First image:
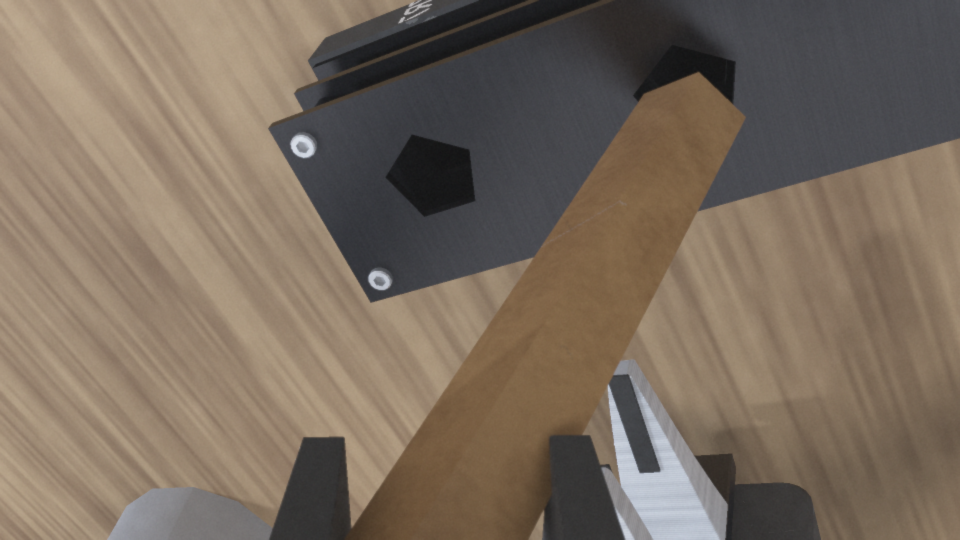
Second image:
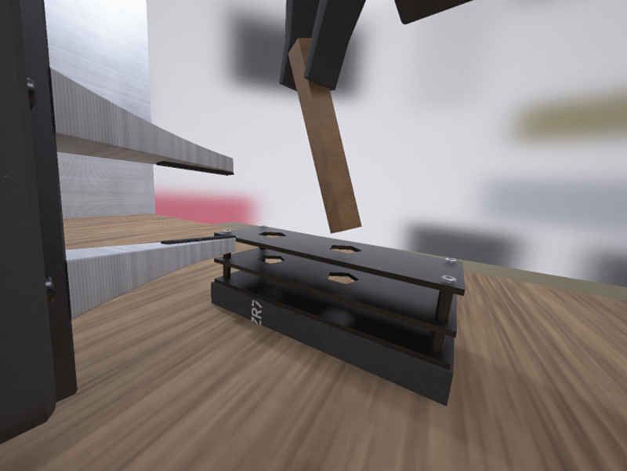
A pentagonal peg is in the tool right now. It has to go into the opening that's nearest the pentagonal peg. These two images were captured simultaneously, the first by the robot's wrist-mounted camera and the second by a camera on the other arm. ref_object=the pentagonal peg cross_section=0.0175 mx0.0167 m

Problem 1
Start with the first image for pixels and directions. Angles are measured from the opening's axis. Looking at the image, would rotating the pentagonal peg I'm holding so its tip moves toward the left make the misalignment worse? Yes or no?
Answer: No

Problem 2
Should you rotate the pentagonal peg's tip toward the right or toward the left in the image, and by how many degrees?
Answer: Toward the left, 20°

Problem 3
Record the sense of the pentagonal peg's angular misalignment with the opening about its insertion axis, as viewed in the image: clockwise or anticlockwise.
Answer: clockwise

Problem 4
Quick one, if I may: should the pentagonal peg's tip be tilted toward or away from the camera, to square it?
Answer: Away

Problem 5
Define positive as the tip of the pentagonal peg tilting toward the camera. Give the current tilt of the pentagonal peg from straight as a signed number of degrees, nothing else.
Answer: 4
